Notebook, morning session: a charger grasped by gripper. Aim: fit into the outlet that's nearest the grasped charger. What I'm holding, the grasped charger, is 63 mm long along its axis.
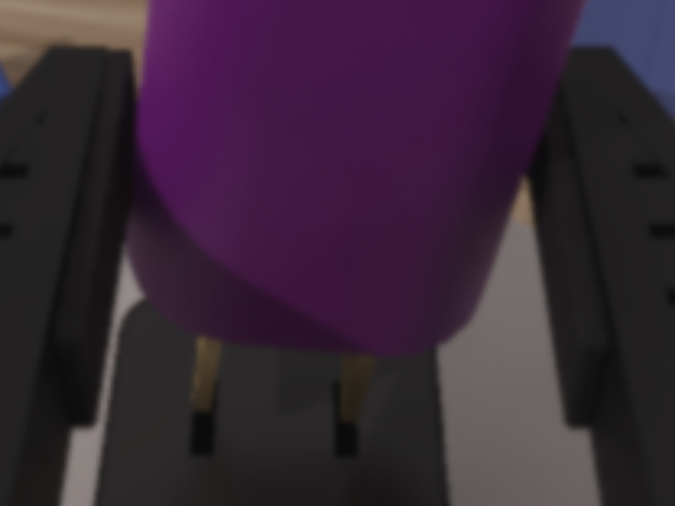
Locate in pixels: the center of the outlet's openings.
(274,417)
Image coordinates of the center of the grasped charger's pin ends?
(276,383)
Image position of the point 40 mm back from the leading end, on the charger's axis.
(345,63)
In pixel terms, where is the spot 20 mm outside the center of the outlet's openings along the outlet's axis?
(276,283)
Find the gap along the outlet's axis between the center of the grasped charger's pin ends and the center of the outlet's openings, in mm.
6 mm
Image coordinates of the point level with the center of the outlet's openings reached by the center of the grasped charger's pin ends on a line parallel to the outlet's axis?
(275,417)
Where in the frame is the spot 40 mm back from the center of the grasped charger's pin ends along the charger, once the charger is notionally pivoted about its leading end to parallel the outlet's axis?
(281,63)
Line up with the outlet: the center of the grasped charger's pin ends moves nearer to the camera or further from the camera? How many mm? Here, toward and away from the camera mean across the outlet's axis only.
0 mm
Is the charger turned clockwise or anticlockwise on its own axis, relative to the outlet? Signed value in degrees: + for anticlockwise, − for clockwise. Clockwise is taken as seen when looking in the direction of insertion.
-0.4
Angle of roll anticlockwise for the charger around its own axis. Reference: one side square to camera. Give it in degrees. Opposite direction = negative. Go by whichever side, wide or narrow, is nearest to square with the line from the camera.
9.7
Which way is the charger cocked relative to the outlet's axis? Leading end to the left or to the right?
Left
